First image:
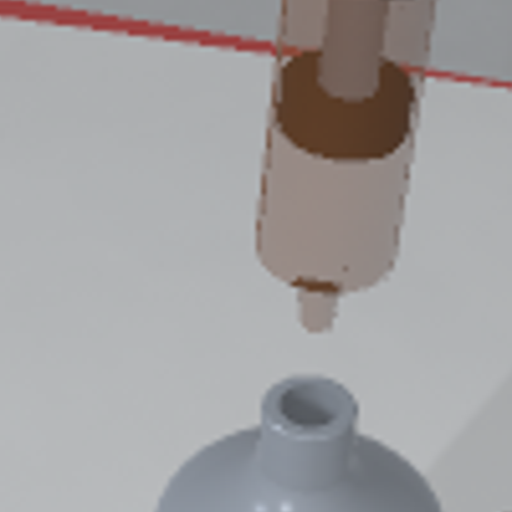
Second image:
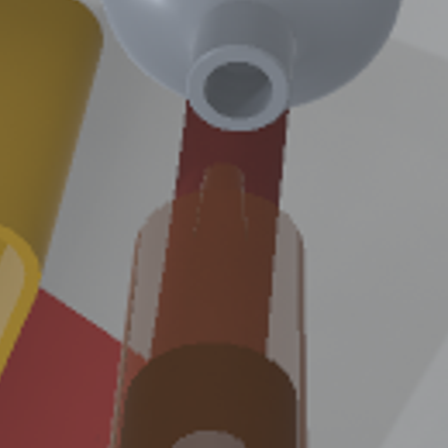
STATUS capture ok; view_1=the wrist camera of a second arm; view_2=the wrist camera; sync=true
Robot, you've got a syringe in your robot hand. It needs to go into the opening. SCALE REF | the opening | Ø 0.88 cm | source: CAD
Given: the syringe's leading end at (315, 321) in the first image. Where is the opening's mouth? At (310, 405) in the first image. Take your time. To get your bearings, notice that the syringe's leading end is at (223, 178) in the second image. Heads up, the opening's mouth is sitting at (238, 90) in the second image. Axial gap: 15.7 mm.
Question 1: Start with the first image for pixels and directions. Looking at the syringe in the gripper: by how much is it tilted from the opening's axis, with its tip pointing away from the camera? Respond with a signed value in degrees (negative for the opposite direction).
-0.8
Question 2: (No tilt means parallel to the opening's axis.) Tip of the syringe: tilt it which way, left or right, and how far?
2.7° to the right
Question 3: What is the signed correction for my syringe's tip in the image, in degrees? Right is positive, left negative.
2.7°
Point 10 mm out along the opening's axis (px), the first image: (314, 350)
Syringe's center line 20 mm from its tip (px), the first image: (331, 201)
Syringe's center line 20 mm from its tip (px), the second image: (216, 310)
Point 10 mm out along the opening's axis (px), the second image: (232, 142)
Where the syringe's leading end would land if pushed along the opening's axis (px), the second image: (233, 94)
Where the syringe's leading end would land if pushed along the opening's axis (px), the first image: (309, 409)
